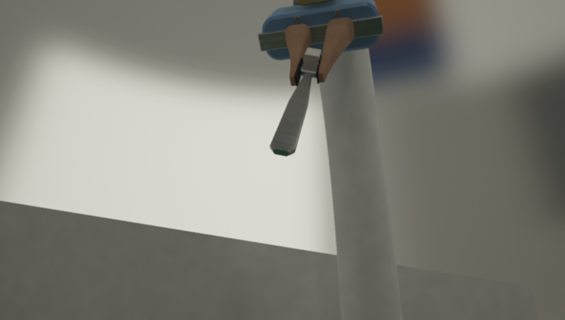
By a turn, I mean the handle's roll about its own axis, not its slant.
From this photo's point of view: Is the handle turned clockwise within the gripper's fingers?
Yes
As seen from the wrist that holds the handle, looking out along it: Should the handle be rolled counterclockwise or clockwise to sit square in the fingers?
Clockwise
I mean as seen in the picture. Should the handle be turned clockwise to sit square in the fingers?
No
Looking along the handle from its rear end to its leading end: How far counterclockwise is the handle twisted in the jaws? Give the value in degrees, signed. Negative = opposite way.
17
